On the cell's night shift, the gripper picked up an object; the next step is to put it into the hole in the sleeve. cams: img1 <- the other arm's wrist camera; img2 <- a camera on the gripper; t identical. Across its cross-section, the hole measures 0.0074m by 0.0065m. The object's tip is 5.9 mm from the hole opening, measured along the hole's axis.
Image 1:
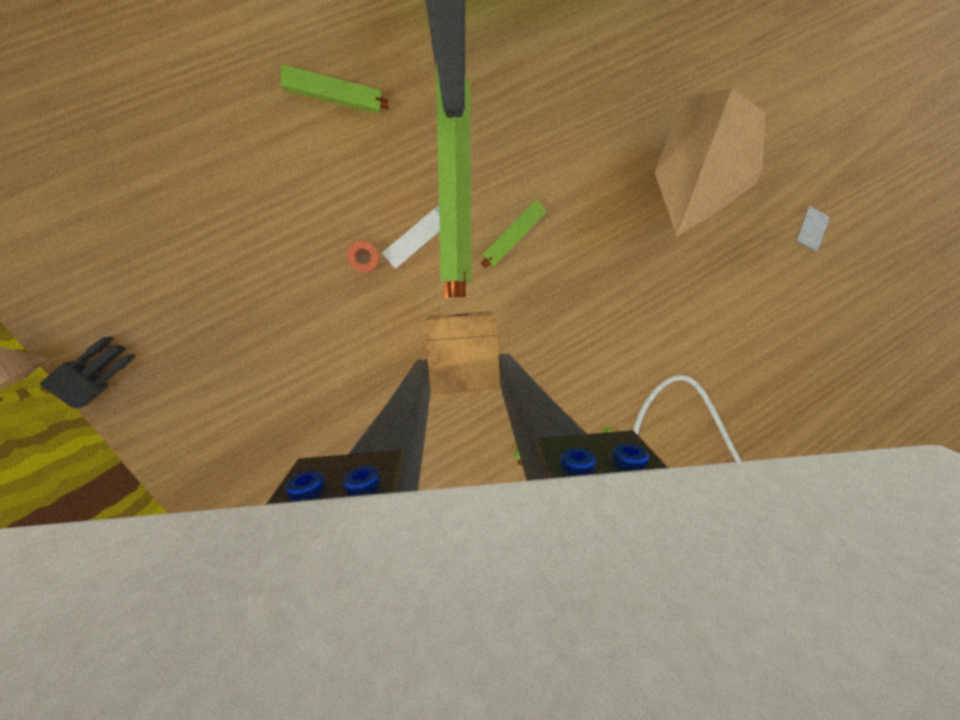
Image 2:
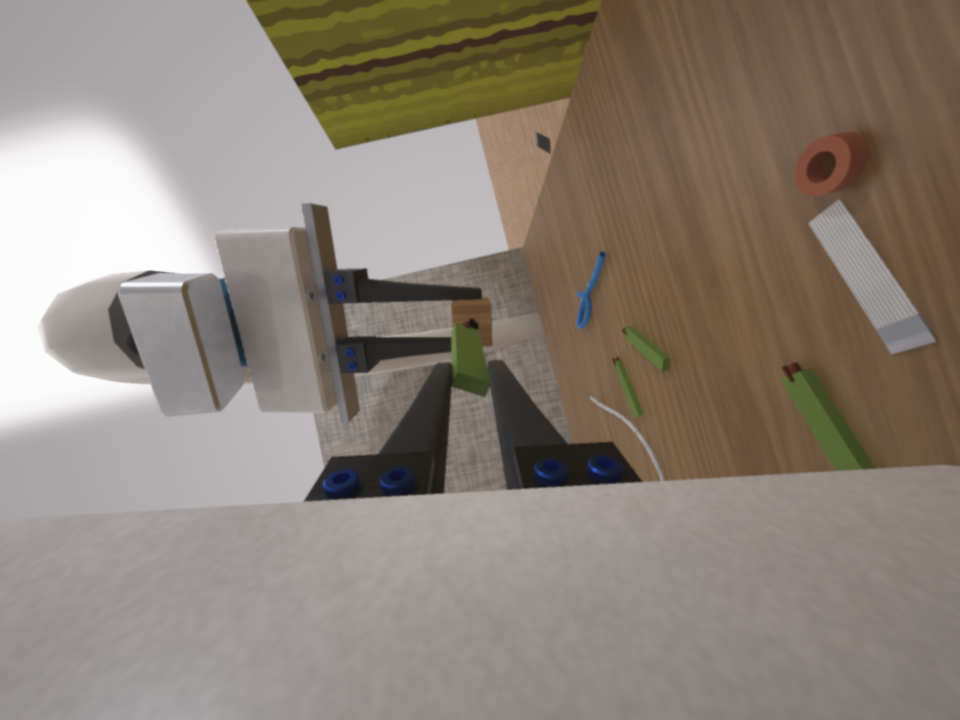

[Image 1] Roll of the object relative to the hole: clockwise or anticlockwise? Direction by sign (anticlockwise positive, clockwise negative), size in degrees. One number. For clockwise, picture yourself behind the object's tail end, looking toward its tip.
-23

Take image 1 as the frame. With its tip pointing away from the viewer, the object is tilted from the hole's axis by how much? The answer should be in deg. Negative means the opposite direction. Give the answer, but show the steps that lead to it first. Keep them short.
Tip at [456, 297]
30 mm back along its center line: [455, 196]
If it were straight, that would be at [449, 195]
The difference has a component of 0.8 px away from the viewer
At about 0.86 px/mm, that's 0.8 / 0.86 = 0.9 mm
Its tail end leans asin(0.9 / 30) = 2° that way, so its tip points toward the viewer
=> -2

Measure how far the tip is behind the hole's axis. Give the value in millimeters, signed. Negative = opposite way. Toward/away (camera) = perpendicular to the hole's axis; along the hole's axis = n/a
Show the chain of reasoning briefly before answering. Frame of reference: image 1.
Image 1: tip at [456, 297], hole at [460, 315]
Image 2: tip at [464, 328], hole at [472, 326]
Let g be the gap along the axis, d the offset away from image 1's camera, and s the offset to the right in image 1
s ≈ -0.6 mm
In image 1 it looks 5.6 mm out along the axis: 1.0 g + 0.08 d = 5.6
In image 2 it looks -3.8 mm across the axis (right is positive): 1.0 d - 0.05 s = -3.8
Solving: g = 5.9 mm, d = -3.8 mm
=> -3.8

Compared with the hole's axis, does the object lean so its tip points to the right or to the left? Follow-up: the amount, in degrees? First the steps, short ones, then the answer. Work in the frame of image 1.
Tip at [456, 297]
30 mm back along its center line: [455, 196]
If it were straight, that would be at [449, 195]
The difference has a component of 6.2 px to the right
At about 3.35 px/mm, that's 6.2 / 3.35 = 1.9 mm
Its tail end leans asin(1.9 / 30) = 4° that way, so its tip points to the left
=> 4° left
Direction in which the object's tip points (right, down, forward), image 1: [0.00, 0.98, 0.17]
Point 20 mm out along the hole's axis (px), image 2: [473, 336]
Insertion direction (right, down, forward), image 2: [-0.04, -0.32, 0.95]
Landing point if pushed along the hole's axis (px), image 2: [464, 325]
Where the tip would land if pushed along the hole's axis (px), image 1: [458, 316]

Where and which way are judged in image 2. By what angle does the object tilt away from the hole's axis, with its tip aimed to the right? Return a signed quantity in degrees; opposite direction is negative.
-2
